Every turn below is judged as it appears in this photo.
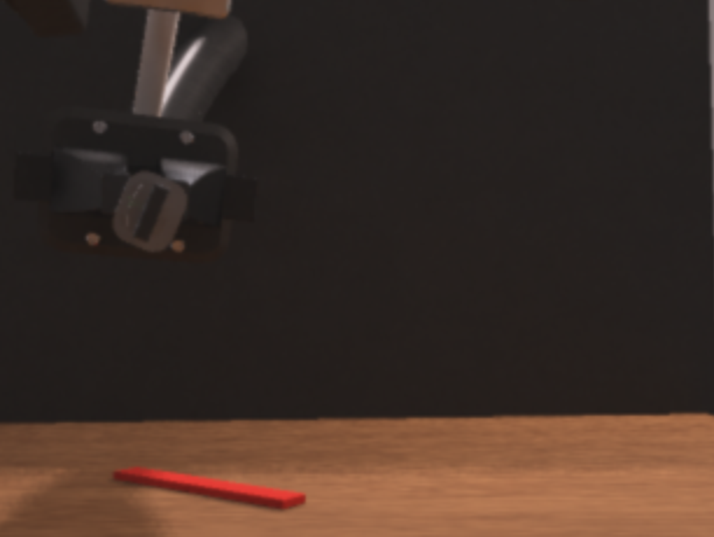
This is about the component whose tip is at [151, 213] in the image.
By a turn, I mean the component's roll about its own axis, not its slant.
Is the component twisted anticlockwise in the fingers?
no
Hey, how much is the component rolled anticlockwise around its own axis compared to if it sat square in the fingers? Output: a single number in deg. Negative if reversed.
-18
